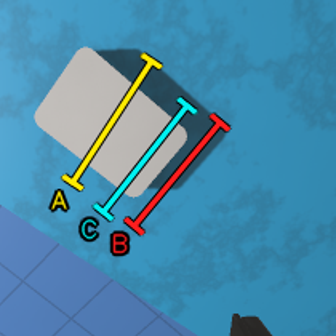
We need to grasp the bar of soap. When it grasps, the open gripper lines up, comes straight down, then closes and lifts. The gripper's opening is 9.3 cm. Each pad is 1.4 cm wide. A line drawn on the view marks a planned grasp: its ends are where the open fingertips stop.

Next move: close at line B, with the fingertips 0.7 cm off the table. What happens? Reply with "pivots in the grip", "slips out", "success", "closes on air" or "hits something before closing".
closes on air
